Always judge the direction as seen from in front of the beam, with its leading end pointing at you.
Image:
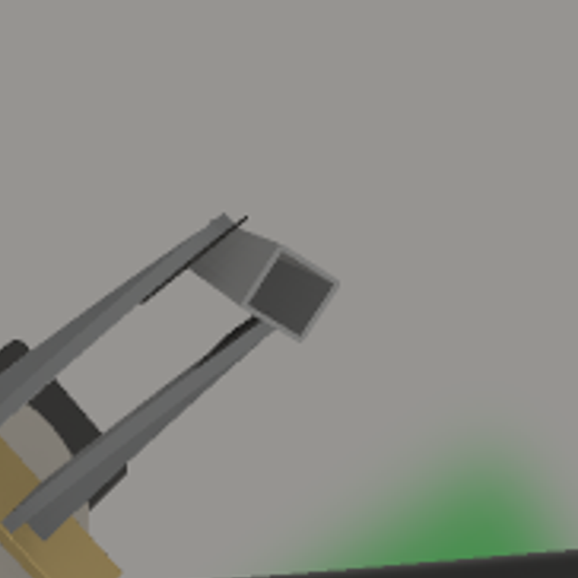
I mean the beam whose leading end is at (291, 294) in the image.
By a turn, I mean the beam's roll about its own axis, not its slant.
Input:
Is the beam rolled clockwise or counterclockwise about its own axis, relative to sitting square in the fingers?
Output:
counterclockwise

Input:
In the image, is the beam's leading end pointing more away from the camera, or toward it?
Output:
toward
